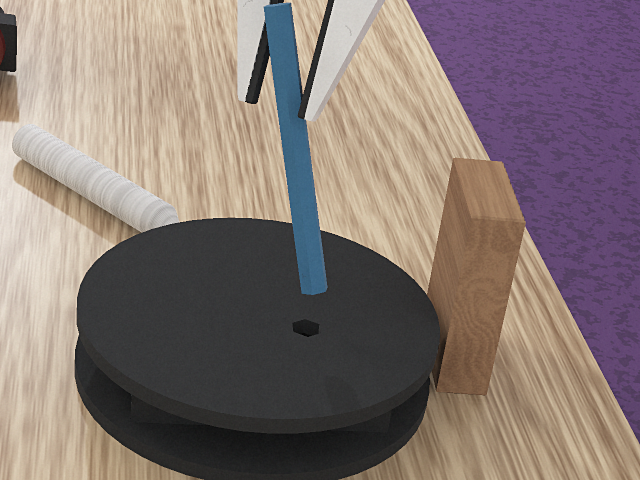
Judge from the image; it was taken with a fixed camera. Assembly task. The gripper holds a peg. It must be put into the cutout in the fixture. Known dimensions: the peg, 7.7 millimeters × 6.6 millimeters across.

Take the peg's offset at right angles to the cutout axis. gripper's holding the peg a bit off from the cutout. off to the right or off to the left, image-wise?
to the right
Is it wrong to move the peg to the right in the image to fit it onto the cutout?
Yes
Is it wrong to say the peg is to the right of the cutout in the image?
No
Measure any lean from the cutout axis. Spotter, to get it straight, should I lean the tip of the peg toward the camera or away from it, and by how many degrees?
Away from the camera, 13.9°
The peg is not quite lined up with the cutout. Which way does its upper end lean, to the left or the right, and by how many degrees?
To the left, 14.8°
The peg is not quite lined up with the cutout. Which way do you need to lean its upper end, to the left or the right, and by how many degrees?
To the right, 14.8°
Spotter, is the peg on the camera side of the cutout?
Yes
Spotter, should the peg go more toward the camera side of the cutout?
No
